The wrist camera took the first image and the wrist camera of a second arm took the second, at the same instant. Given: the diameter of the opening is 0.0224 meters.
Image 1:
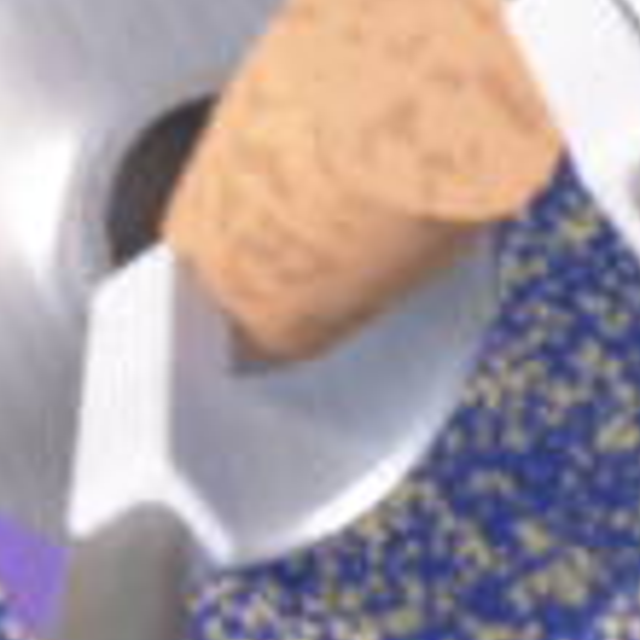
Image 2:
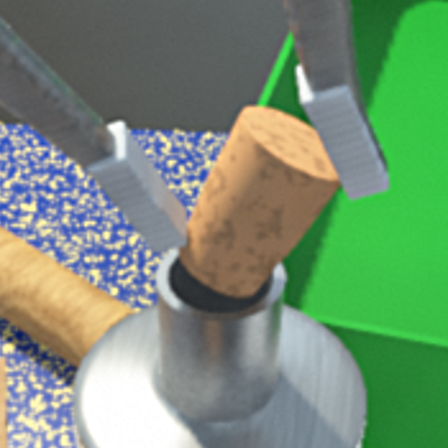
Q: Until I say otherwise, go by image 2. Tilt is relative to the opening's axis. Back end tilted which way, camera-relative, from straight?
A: Away from the camera.
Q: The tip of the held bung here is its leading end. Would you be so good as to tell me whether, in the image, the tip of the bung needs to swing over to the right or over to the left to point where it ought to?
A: It needs to swing 27° over to the right.
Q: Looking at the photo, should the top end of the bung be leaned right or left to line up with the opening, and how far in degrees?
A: Left, 27°
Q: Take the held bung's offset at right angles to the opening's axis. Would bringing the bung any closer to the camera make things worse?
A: Yes
